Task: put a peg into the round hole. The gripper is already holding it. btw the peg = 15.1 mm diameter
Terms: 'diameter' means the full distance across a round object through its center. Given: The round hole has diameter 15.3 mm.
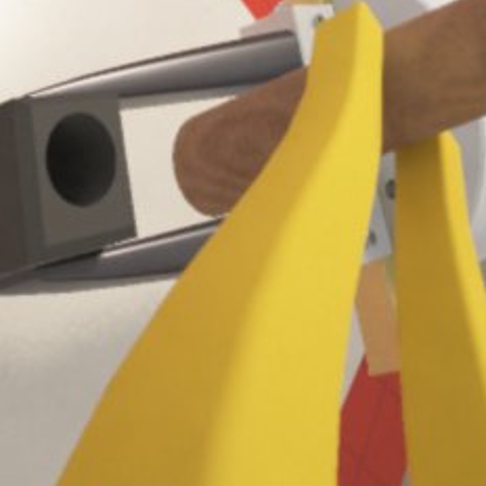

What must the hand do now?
Swing the peg's back end 2.5° down in the image, pivoting on its tip. Move the peg 7 mm up in the image and 3 mm away from the camera. Then push it straight in.
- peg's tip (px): (203, 166)
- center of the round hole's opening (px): (82, 158)
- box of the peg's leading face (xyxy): [172, 123, 233, 211]
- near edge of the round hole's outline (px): (46, 170)
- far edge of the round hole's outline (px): (115, 147)
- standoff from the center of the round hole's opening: 28 mm
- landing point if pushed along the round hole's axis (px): (78, 209)
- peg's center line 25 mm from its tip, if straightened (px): (334, 121)
